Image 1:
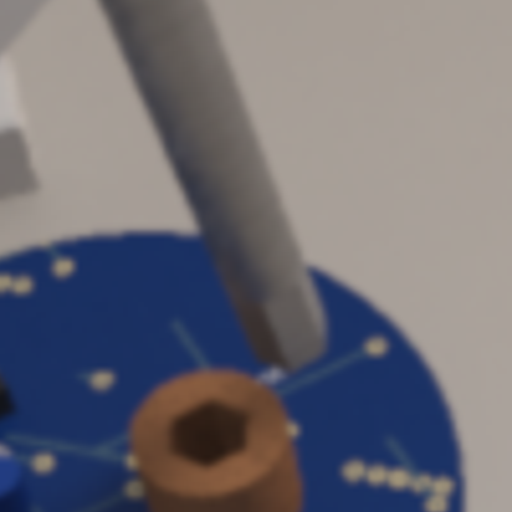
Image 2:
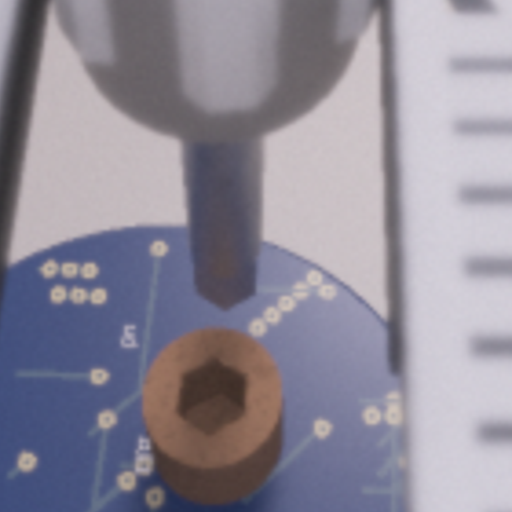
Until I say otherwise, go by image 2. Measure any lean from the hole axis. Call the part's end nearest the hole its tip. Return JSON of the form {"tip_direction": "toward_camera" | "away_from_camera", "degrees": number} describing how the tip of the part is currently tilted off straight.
{"tip_direction": "away_from_camera", "degrees": 9}
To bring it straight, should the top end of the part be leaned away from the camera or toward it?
Lean it 9 degrees away from the camera.
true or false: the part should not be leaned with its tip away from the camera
true
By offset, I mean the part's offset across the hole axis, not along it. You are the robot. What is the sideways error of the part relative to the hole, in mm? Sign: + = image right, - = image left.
+2.7 mm
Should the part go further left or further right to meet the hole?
left
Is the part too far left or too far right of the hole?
right
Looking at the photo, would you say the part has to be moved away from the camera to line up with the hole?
No
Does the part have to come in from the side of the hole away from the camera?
Yes
